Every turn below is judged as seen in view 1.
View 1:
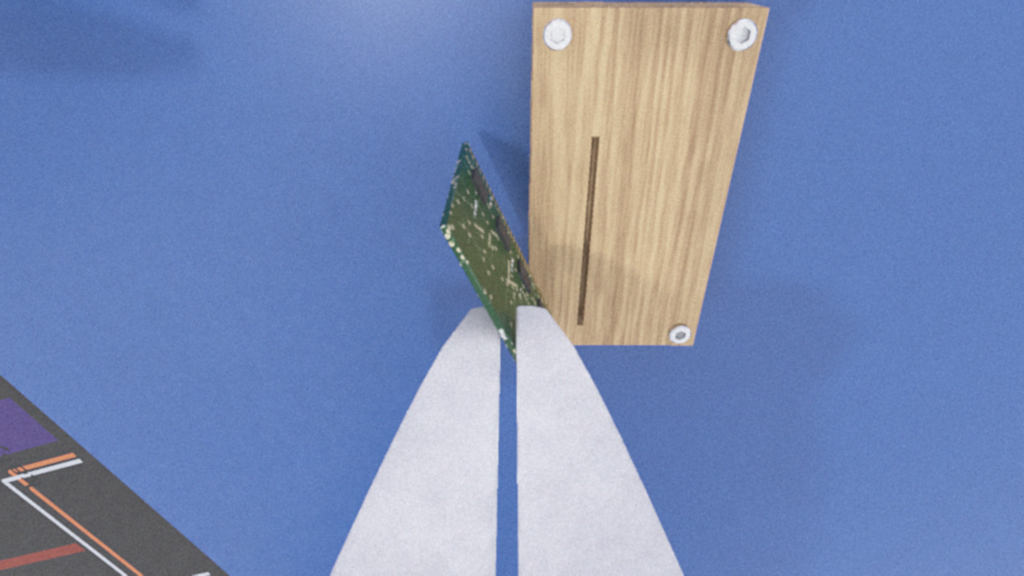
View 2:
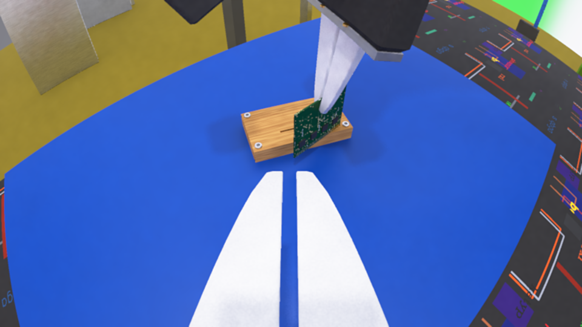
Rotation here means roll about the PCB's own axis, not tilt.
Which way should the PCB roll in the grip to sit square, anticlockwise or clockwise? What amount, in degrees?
Clockwise, 24°
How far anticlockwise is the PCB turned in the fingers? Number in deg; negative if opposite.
24
